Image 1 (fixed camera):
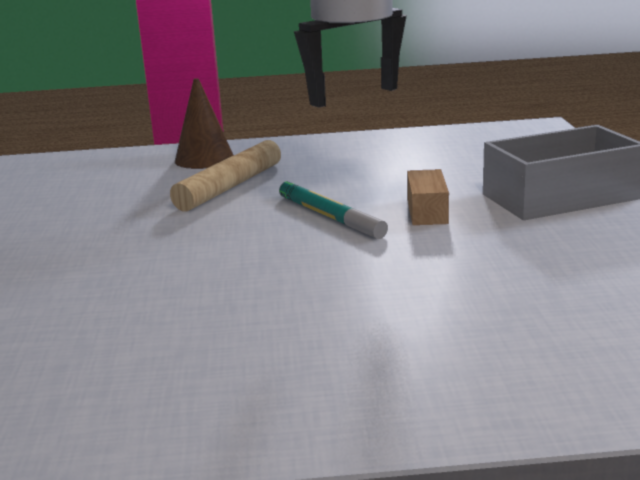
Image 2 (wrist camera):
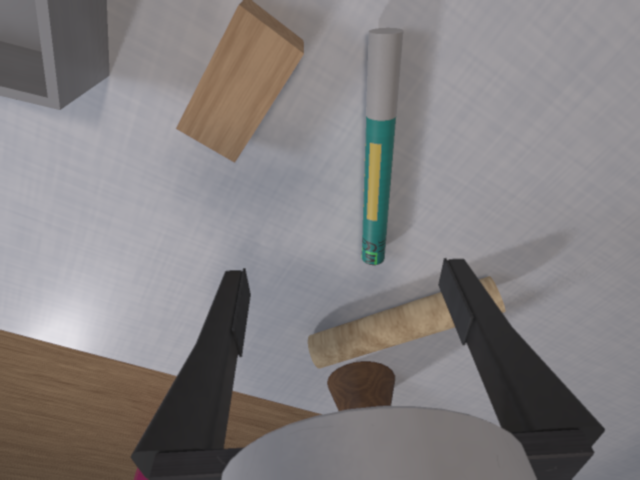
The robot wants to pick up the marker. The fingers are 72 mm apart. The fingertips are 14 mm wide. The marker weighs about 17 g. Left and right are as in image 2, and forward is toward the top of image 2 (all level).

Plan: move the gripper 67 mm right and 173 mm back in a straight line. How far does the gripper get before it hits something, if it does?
All the way
